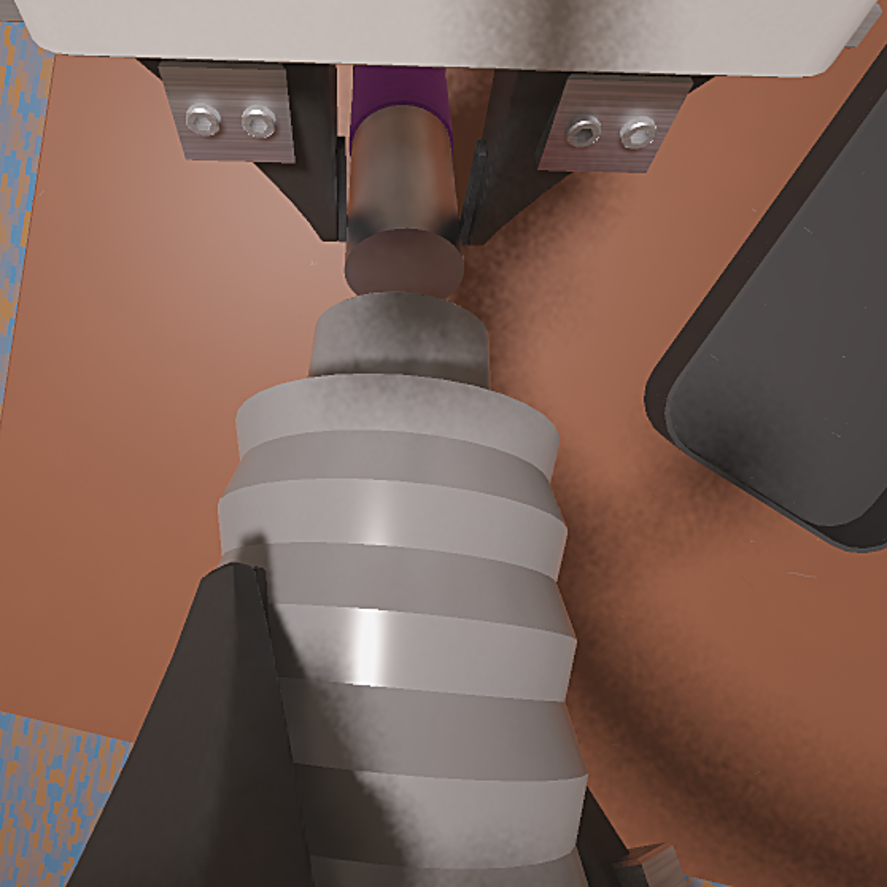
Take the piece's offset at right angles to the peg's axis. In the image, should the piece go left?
No
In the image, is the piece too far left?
Yes
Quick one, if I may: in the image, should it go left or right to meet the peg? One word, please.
right
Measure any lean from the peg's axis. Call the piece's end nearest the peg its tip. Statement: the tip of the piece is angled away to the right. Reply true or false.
true
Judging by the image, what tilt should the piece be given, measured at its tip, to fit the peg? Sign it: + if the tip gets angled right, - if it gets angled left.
-4°
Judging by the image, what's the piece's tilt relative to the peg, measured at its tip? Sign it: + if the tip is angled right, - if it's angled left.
4°
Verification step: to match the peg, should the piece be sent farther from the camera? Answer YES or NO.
YES
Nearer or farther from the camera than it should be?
nearer
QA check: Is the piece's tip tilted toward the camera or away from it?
The tip is tilted 8° toward the camera.
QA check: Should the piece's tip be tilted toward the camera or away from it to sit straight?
The tip should be tilted 8° away from the camera.
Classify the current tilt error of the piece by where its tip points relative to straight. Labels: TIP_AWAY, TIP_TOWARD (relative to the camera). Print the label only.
TIP_TOWARD
